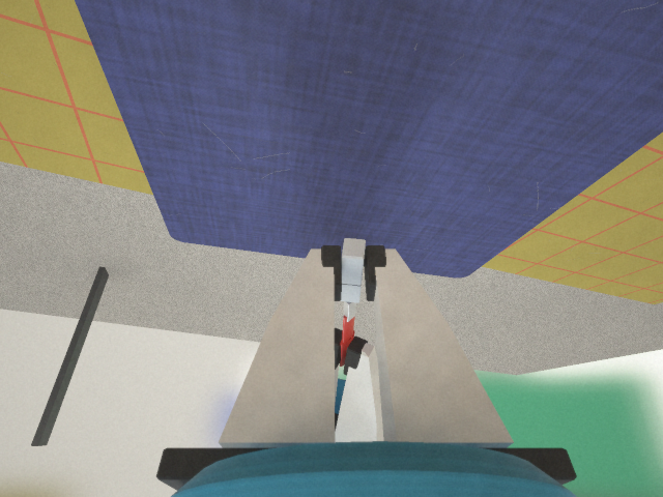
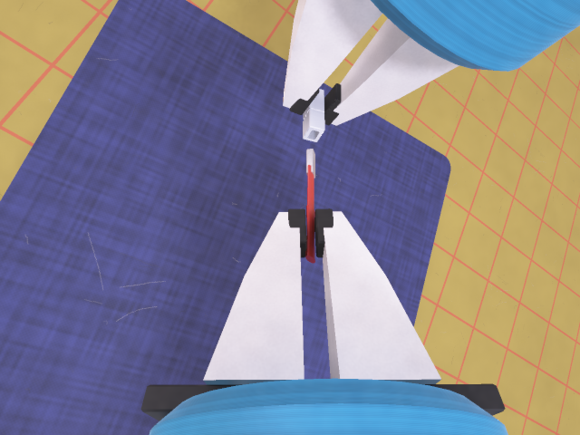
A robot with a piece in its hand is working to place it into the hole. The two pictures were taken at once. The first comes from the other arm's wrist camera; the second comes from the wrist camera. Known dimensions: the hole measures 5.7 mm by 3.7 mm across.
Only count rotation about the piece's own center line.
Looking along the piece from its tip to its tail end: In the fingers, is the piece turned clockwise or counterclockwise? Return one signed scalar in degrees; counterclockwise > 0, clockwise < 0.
-17
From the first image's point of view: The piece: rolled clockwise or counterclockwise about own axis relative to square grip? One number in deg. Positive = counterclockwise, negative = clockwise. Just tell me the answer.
-17
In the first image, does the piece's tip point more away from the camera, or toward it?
toward
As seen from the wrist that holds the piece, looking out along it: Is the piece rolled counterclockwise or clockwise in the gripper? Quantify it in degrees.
17° counterclockwise
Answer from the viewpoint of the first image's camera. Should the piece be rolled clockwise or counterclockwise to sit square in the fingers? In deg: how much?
17° counterclockwise
